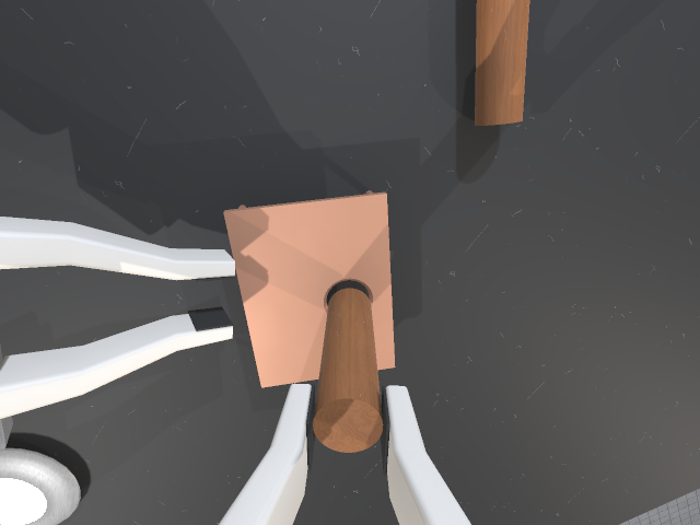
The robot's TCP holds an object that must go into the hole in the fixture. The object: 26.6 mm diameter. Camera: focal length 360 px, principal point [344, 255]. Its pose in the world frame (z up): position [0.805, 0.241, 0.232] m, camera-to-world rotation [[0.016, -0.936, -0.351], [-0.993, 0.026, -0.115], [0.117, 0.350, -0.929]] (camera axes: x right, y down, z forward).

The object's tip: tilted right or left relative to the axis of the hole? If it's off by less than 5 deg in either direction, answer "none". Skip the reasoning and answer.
right
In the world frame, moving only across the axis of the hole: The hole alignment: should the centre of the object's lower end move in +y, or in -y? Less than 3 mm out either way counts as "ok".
ok
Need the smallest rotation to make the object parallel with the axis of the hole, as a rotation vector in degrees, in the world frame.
[8, 0, 0]
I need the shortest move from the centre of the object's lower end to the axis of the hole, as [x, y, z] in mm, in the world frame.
[0.0, -0.3, 0.0]
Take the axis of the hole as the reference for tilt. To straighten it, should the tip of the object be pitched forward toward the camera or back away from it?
The tip should be pitched forward toward the camera.
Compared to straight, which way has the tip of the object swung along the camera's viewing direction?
Away from the camera
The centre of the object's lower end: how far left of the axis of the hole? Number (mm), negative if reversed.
+0.3
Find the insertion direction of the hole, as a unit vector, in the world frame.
[0.00, 0.00, -1.00]
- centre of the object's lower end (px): [349, 307]
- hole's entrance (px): [348, 301]
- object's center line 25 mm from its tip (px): [349, 329]
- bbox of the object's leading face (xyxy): [328, 288, 371, 326]
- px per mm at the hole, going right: 1.6
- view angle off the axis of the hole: 29 deg
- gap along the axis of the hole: 8.1 mm
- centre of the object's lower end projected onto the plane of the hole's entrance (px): [348, 301]
